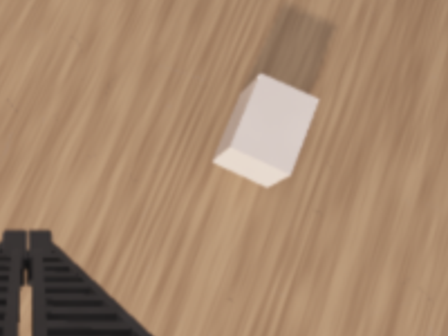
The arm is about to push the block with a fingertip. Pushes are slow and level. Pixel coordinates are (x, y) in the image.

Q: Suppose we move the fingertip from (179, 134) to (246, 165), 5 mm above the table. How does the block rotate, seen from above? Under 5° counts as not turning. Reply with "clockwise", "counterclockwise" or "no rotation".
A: counterclockwise
